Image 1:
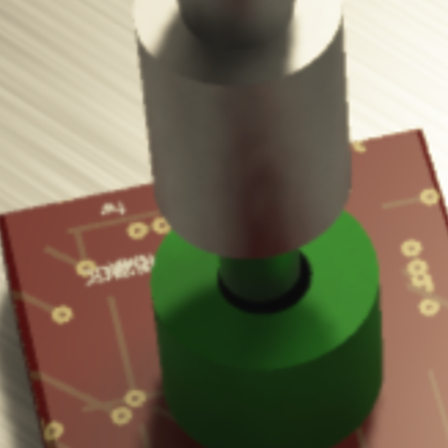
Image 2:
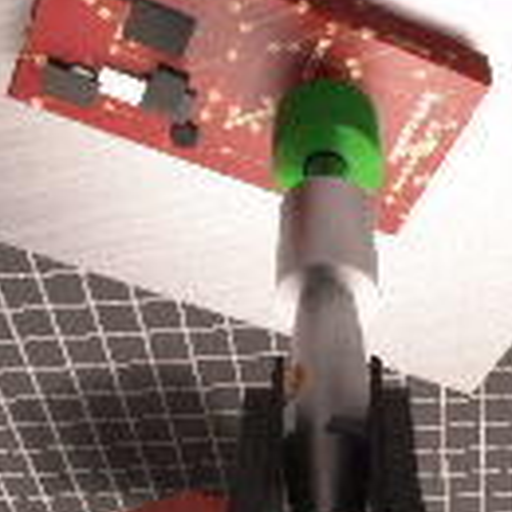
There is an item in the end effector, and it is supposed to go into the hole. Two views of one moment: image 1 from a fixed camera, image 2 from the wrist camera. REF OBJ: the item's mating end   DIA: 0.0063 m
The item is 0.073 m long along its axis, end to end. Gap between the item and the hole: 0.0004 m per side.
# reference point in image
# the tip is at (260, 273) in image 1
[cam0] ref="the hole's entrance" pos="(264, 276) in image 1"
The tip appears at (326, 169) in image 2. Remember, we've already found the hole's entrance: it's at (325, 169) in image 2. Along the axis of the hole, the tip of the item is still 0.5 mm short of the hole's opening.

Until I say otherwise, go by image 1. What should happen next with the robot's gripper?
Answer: It's lined up and straight, so slide it straight in.
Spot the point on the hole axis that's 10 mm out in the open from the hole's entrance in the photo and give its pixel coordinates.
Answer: (257, 197)
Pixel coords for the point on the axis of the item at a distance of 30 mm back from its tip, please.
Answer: (239, 20)
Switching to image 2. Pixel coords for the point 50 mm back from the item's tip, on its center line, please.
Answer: (327, 396)
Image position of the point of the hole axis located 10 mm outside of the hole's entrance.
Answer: (325, 207)
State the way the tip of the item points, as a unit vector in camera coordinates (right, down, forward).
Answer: [-0.02, -0.74, 0.67]
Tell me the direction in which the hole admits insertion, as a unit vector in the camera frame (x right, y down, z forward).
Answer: [-0.02, -0.73, 0.68]
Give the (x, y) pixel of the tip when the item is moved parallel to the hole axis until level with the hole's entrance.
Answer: (326, 168)
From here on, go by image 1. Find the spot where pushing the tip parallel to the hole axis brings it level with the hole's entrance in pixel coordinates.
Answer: (261, 277)
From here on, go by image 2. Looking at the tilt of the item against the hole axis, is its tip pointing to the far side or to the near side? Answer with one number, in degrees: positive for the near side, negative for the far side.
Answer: 0
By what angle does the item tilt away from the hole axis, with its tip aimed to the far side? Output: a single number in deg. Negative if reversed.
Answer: 0
